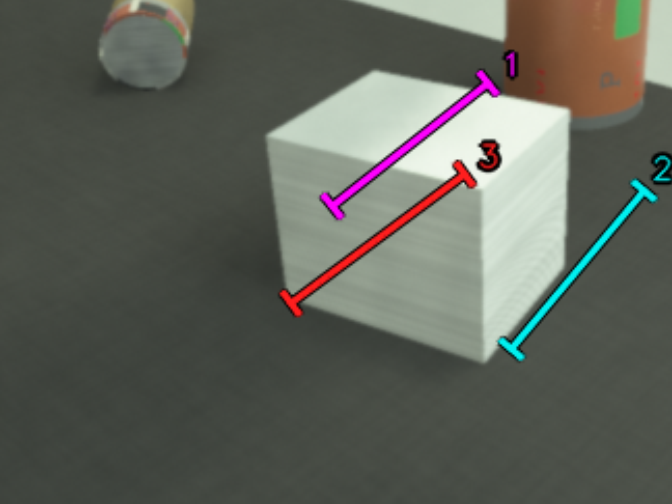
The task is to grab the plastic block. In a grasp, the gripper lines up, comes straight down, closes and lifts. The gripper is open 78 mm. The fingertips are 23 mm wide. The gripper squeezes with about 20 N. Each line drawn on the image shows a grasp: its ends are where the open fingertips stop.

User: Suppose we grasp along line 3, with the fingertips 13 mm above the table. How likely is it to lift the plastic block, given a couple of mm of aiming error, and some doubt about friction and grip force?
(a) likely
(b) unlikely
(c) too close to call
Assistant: a
